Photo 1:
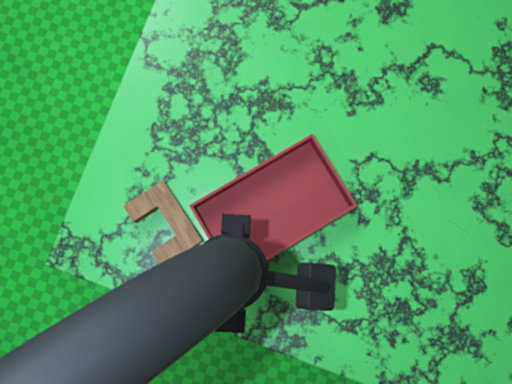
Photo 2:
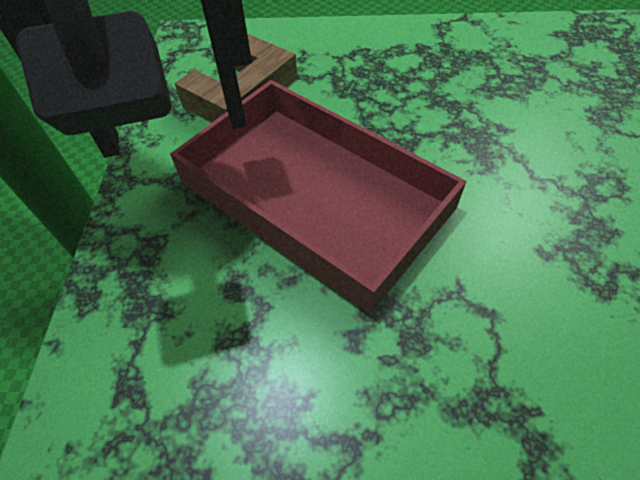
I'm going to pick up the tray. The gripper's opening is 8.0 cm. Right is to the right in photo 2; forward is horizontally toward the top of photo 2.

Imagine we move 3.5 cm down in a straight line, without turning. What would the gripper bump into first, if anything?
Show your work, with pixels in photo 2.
Path of the gripper's tip: (176, 132) to (188, 166)
Height above the table: 5.4 cm to 1.9 cm
Nothing is in the way.
Answer: Nothing
